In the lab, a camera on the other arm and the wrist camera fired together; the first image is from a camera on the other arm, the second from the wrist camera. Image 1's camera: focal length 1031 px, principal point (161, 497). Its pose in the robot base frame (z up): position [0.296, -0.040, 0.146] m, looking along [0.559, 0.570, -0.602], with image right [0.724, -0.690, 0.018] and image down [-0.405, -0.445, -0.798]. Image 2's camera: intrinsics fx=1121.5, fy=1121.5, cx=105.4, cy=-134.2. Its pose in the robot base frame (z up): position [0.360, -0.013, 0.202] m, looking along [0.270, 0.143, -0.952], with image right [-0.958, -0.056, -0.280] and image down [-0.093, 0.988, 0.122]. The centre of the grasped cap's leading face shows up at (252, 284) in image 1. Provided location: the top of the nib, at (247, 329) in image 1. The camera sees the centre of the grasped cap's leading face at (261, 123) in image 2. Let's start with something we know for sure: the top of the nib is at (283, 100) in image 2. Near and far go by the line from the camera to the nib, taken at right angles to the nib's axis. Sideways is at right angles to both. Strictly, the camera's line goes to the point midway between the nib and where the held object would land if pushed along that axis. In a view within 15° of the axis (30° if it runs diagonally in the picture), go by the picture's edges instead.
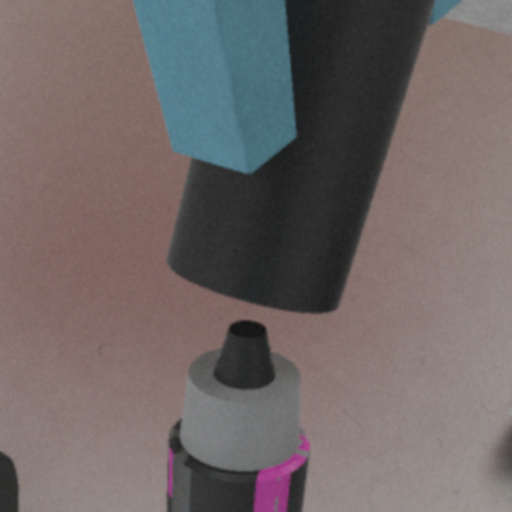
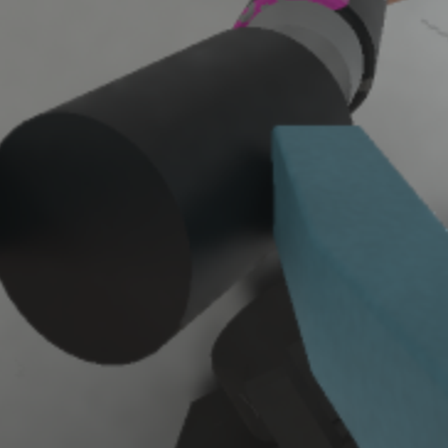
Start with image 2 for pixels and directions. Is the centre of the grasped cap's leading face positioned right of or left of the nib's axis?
Left
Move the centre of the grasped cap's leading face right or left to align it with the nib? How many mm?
1.1 mm right
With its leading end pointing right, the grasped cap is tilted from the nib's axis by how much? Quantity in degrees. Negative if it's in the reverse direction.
16.9
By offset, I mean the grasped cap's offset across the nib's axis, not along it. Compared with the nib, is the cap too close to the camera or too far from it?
Too far
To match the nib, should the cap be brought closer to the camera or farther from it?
Closer
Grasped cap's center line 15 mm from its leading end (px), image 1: (292, 138)
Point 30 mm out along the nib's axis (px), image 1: (270, 25)
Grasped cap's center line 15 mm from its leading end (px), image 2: (182, 173)
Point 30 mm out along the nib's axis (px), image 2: (230, 232)
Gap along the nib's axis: 4.2 mm
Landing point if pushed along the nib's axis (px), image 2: (268, 108)
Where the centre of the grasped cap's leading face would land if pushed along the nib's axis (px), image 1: (249, 321)
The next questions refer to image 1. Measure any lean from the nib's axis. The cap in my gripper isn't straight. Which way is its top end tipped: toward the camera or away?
Away from the camera.
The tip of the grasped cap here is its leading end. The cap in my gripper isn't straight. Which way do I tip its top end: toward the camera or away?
Toward the camera.
